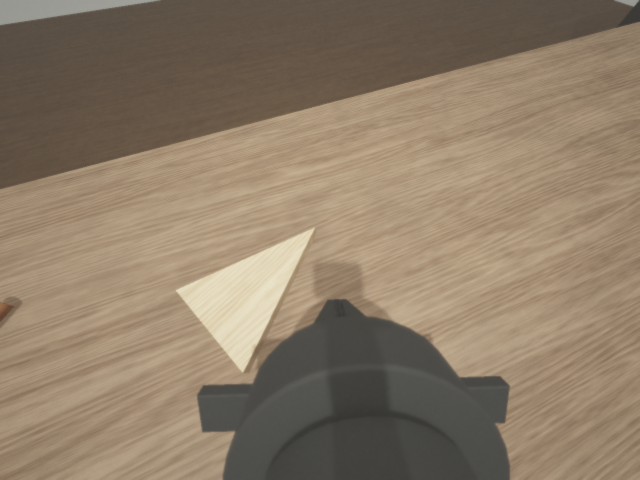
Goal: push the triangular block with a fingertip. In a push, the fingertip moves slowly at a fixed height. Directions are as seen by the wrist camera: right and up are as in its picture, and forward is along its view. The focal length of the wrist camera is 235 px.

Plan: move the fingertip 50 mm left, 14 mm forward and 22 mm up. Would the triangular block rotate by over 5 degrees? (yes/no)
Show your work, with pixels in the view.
The push goes from (337, 308) to (271, 274).
In the view, it goes mostly left.
The center of mass is at (250, 292).
The push's line passes above the center of mass.
Pushing left, above the center of mass, turns it counterclockwise.
Answer: yes
